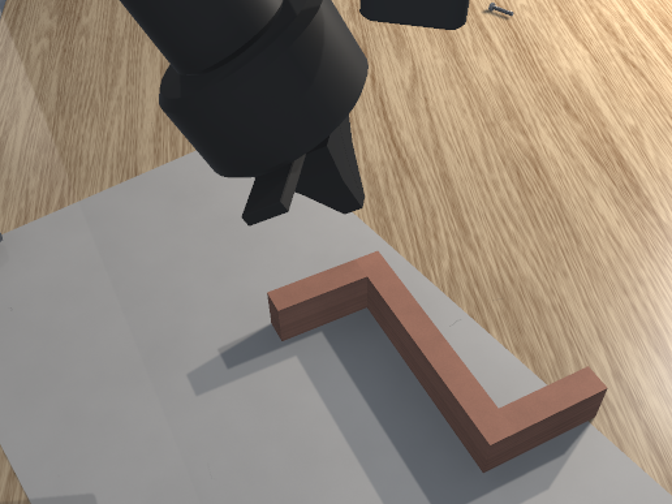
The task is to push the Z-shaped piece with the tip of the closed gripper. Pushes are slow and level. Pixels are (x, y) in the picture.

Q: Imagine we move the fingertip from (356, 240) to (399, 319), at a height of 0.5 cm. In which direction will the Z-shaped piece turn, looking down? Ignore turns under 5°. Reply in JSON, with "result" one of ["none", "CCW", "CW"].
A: {"result": "none"}
